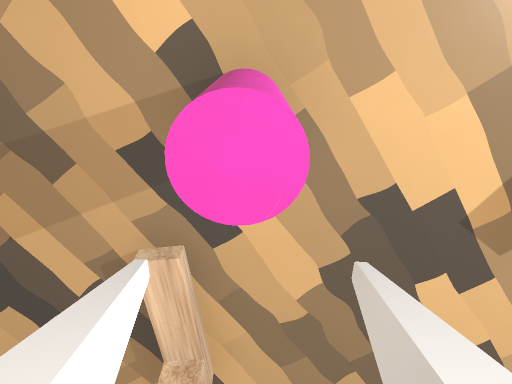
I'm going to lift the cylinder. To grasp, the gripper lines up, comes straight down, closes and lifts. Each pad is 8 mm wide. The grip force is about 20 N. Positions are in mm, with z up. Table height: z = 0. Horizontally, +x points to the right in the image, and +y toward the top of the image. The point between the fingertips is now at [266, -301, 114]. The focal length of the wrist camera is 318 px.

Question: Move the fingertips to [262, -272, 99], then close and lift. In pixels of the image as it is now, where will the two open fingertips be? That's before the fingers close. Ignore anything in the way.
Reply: [136, 166] and [337, 169]

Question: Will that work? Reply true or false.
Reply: false
